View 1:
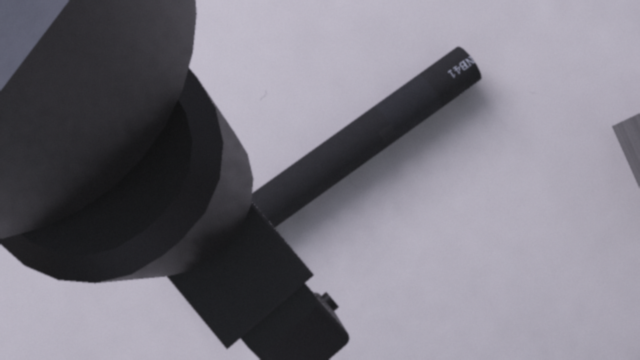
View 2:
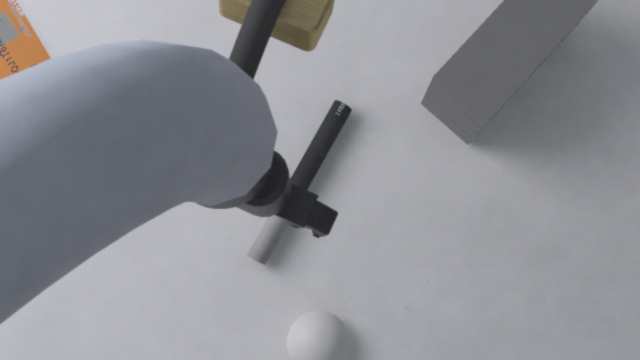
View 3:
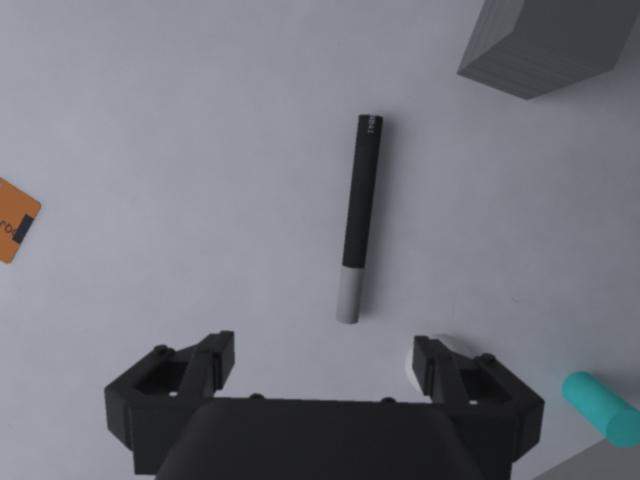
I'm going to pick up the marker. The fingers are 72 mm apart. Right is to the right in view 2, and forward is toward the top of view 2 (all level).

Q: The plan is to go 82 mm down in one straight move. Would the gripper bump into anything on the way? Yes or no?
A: No
